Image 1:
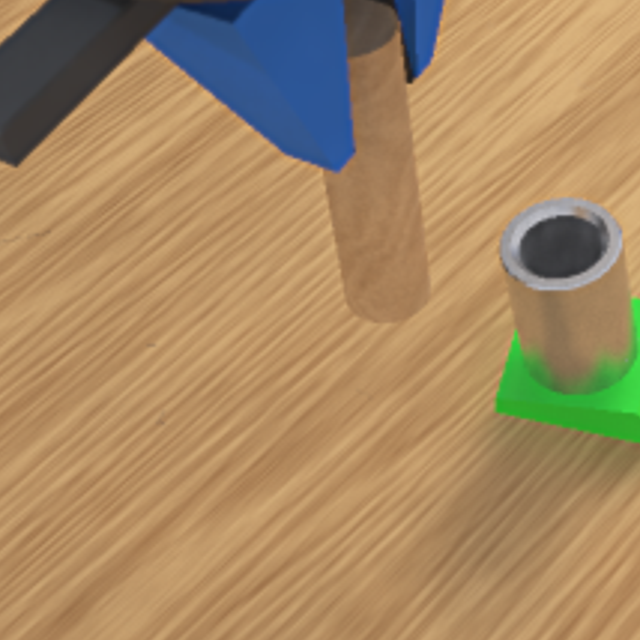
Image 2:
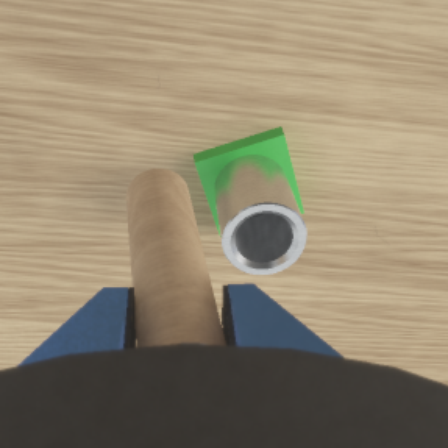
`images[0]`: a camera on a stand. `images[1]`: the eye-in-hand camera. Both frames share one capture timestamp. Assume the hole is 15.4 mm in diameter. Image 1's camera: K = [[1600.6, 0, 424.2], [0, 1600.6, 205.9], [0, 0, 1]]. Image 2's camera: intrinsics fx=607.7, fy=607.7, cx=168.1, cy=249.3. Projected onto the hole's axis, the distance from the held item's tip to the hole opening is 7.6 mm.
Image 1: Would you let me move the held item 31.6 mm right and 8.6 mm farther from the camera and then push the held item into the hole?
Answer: No. Tilt the held item's tail end 6° left, pivoting on its tip. Then make that move, and slide it straight in.
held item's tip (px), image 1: (388, 291)
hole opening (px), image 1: (559, 241)
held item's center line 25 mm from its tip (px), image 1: (372, 186)
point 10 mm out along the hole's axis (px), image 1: (552, 203)
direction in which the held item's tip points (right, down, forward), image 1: [0.09, 0.72, 0.69]
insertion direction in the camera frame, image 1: [0.19, 0.68, 0.71]
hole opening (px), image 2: (264, 240)
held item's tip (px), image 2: (157, 196)
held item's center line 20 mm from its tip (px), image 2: (165, 244)
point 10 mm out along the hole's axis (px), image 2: (270, 261)
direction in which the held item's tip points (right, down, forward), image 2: [-0.09, -0.58, 0.81]
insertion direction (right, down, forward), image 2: [0.00, -0.53, 0.85]
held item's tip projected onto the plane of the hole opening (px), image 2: (157, 182)
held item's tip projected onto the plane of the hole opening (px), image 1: (397, 319)
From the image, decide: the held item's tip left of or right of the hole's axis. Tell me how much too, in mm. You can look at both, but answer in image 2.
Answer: 25.0 mm left
